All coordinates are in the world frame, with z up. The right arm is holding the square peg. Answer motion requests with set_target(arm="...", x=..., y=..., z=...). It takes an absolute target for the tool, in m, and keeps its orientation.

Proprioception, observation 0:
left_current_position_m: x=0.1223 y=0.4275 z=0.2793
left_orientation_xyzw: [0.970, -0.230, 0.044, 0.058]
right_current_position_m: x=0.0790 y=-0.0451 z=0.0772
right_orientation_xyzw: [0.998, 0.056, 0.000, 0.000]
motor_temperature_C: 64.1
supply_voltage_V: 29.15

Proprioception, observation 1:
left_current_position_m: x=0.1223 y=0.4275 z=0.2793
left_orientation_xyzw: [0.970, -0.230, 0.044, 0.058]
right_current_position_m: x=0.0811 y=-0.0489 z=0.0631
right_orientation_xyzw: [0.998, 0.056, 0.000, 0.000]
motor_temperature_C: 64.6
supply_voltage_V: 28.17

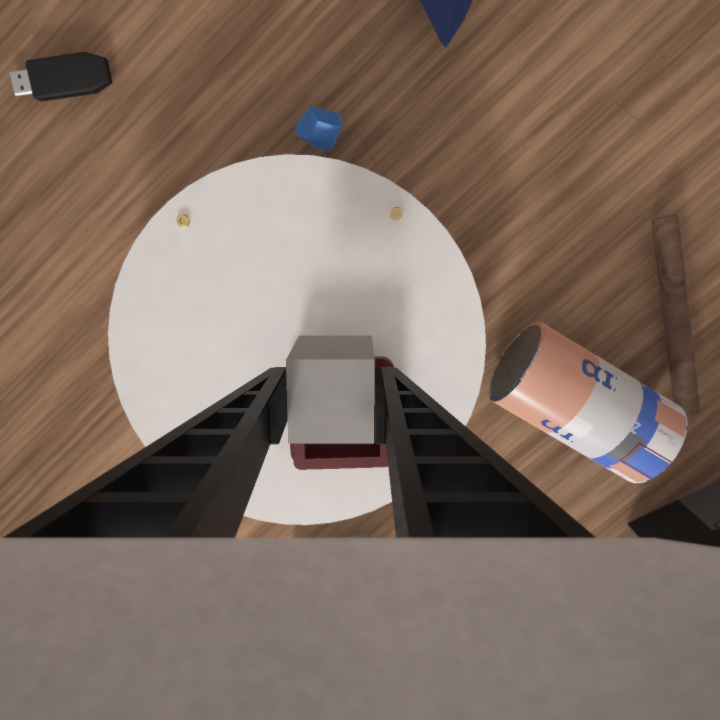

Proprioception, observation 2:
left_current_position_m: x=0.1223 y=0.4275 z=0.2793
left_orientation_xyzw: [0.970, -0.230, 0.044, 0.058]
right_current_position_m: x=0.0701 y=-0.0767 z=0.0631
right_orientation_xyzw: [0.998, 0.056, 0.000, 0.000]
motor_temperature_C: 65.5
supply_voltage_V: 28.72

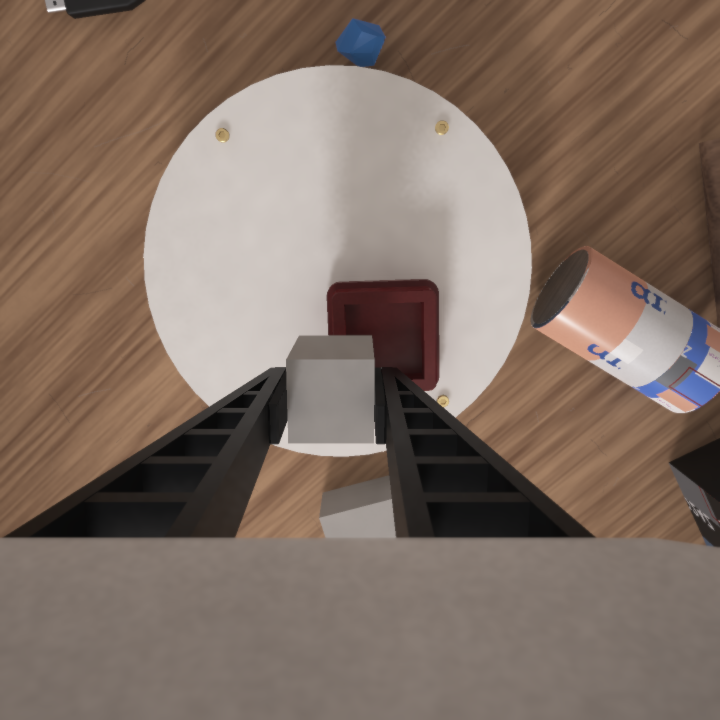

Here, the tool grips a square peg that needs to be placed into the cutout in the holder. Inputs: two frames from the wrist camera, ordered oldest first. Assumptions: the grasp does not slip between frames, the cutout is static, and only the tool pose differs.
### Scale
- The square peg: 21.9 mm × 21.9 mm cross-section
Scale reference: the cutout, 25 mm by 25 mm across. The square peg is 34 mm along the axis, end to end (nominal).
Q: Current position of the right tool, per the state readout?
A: x=0.0701 y=-0.0767 z=0.0631

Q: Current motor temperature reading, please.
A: 65.5 C
